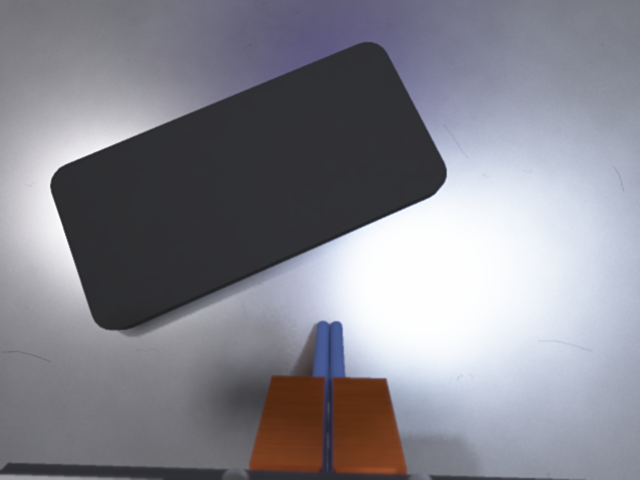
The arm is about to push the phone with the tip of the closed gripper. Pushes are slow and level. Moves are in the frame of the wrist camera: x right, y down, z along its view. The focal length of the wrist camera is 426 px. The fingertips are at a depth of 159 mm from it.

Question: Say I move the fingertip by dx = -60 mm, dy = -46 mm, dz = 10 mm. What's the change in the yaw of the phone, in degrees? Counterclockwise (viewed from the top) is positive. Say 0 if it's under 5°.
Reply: -27

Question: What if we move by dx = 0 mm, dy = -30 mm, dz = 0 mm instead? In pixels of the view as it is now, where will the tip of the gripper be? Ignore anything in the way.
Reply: (329, 259)
